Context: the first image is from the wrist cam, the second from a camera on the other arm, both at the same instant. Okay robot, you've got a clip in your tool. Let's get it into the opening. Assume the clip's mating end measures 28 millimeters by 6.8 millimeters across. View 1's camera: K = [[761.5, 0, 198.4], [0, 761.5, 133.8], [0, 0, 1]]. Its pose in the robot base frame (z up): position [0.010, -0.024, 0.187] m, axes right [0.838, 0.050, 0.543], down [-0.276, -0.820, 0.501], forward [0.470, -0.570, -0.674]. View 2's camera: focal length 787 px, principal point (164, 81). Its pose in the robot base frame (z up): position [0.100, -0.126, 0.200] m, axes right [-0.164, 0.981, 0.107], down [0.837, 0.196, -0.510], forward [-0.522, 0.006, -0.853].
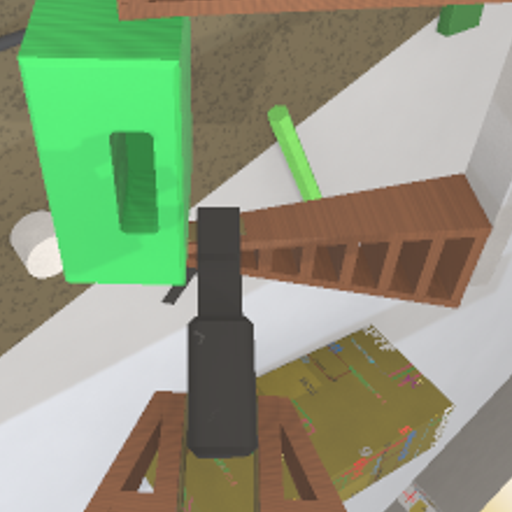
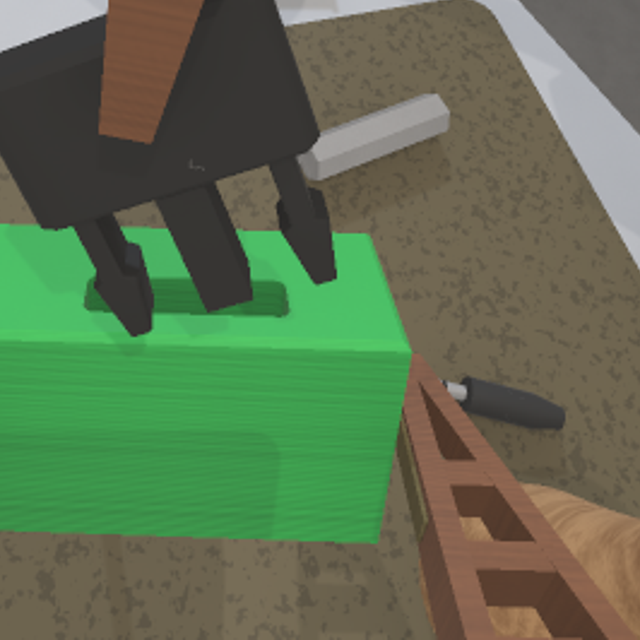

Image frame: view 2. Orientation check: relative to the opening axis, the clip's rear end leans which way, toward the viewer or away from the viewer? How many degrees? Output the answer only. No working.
3° toward
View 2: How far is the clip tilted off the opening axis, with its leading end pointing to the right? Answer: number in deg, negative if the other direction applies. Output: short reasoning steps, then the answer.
Leading end at (230, 289)
20 mm back along its center line: (169, 154)
If it were straight, that would be at (238, 140)
The difference has a component of 68.0 px to the left
At about 9.22 px/mm, that's 68.0 / 9.22 = 7.4 mm
Its rear end leans asin(7.4 / 20) = 22° that way, so its leading end points to the right
Final answer: 22
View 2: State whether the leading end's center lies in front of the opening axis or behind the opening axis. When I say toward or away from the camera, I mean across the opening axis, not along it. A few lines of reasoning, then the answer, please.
View 2: leading end at (230, 289), opening at (186, 295)
View 1: leading end at (217, 229), opening at (135, 186)
Let g be the gap along the axis, d the offset away from view 2's camera, and s the offset to the right in view 2
s ≈ 5.7 mm
In view 2 it looks 0.9 mm out along the axis: 0.78 g + 0.63 d - 0.02 s = 0.9
In view 1 it looks 14.9 mm across the axis (right is positive): -1.0 d - 0.09 s = 14.9
Solving: g = 13.7 mm, d = -15.4 mm
Final answer: in front
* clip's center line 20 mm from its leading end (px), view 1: (219, 348)
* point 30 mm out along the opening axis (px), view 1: (118, 323)
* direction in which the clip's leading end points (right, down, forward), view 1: [-0.01, -0.92, 0.40]
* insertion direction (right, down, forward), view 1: [0.03, -0.70, 0.71]
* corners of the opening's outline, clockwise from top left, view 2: (88, 275), (284, 280), (291, 317), (81, 311)
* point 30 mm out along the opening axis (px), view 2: (191, 108)
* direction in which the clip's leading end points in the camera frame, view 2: [0.36, 0.84, 0.40]
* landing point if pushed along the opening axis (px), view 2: (225, 378)
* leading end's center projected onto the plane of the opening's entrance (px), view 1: (218, 170)
